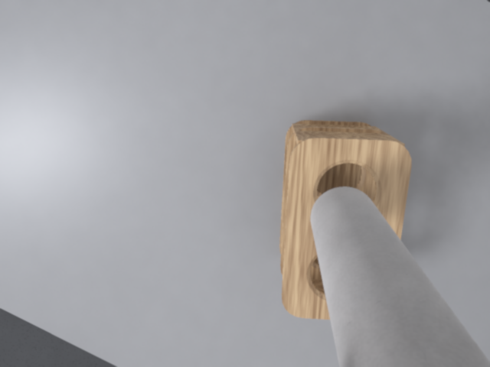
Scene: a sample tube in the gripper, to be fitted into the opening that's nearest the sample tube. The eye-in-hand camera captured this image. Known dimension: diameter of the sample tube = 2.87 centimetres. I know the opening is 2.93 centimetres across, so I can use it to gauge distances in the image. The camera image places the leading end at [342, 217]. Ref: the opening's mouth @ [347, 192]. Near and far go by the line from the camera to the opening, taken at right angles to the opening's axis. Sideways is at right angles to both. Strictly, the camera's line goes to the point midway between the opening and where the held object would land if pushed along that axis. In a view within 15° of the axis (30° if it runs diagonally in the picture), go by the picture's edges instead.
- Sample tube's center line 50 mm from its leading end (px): [365, 268]
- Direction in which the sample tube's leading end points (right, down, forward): [0.09, -0.25, 0.96]
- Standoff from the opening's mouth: 22.1 mm
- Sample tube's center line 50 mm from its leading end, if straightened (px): [368, 272]
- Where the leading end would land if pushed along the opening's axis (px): [335, 200]
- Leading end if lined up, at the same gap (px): [356, 207]
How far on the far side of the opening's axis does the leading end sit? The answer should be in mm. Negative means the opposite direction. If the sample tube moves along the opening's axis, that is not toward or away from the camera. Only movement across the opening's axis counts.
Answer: +1.3
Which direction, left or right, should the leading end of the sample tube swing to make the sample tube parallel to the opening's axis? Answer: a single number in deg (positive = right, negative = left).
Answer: 0
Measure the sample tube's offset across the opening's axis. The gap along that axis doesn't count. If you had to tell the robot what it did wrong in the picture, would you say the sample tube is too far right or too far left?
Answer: I'd say it's too far left.
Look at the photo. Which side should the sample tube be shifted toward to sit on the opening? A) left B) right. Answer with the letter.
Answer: B
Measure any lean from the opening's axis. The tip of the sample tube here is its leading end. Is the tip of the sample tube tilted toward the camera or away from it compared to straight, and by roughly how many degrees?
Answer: Away from the camera, 2°
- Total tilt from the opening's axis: 2 degrees
